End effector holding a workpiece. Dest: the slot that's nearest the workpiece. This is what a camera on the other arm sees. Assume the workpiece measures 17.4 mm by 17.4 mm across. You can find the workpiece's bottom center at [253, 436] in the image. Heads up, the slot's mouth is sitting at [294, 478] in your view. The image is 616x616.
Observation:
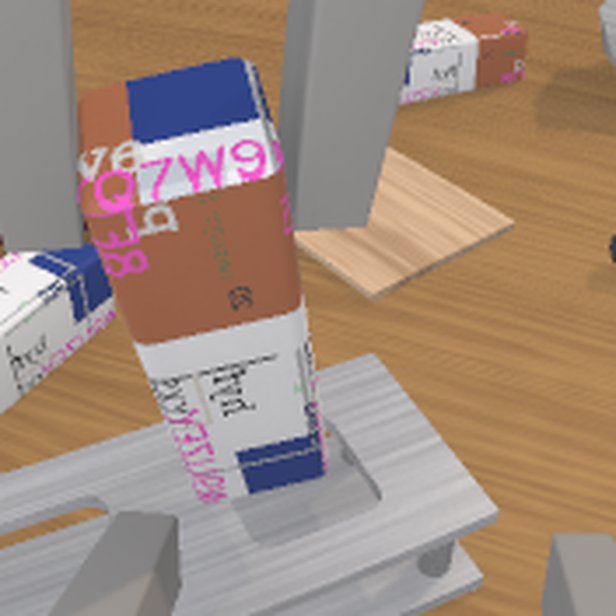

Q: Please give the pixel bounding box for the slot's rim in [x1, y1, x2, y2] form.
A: [204, 412, 389, 553]

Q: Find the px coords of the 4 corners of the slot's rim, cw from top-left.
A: [204, 454], [326, 412], [389, 503], [259, 553]

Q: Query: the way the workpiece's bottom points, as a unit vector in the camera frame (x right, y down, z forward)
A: [0.07, 0.59, 0.80]

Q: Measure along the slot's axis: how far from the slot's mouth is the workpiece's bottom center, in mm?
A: 9.8 mm

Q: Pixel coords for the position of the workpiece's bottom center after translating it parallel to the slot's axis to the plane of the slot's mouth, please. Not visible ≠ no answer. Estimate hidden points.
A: [257, 484]

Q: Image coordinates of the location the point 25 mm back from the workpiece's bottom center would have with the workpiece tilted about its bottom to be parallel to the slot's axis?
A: [243, 284]

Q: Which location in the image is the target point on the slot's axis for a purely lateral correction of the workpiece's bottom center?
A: [293, 430]

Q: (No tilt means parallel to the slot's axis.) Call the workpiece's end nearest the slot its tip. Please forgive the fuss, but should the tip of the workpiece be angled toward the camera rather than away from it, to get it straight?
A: Yes

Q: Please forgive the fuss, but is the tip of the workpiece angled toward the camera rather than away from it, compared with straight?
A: No

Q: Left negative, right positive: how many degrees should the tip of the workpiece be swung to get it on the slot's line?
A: -6°

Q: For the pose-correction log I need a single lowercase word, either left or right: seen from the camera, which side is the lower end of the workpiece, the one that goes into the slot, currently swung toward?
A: right

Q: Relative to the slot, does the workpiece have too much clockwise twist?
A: Yes.

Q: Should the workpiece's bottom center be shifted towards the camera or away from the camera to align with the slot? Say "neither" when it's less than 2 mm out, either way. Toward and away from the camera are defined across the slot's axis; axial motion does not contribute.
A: neither

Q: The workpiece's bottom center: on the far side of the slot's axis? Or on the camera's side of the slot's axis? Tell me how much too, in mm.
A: 0.8 mm to the camera's side

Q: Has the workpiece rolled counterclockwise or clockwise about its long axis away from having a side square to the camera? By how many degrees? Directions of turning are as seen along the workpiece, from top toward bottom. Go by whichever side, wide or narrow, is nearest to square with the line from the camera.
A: 3° clockwise
